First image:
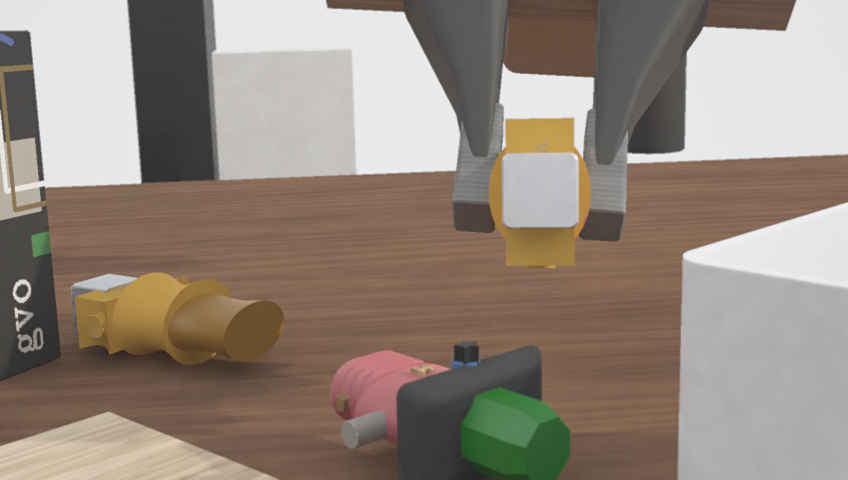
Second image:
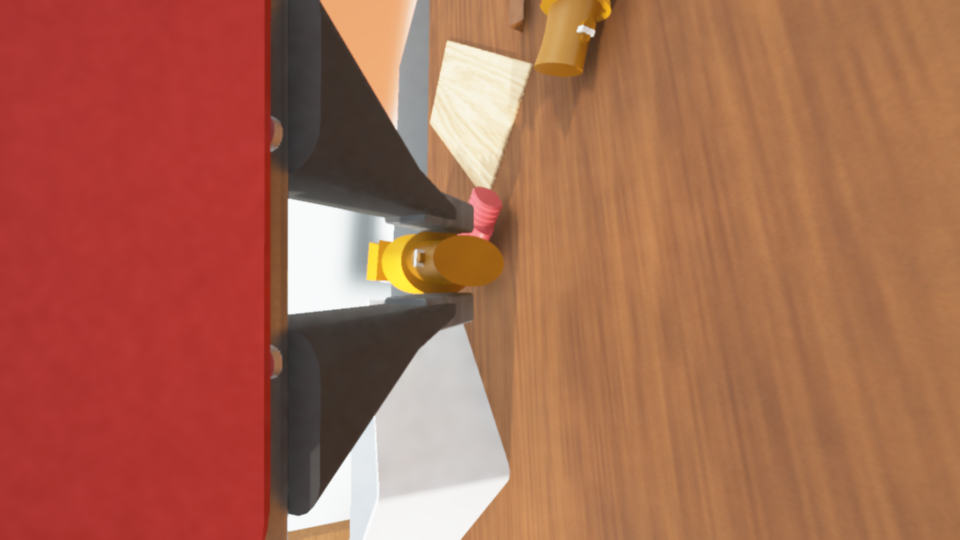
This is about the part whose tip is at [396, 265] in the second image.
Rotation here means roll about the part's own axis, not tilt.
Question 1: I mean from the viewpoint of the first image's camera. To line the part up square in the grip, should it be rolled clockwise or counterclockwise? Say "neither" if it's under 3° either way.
clockwise
